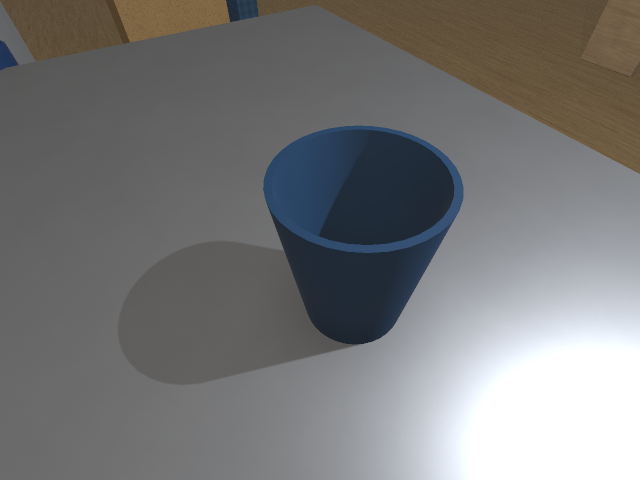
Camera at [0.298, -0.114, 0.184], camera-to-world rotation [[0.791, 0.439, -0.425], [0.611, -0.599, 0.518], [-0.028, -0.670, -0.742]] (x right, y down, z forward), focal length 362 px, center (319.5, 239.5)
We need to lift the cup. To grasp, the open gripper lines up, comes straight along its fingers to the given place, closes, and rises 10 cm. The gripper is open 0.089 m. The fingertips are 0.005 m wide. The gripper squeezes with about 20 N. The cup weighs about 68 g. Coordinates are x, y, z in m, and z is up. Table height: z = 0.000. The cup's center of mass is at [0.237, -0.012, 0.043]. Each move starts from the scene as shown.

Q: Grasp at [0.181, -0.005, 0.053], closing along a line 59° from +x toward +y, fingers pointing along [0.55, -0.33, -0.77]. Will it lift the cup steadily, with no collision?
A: No.

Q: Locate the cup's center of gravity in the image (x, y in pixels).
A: [355, 253]

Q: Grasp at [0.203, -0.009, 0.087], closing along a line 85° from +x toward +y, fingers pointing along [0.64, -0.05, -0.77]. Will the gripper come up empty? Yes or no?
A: Yes
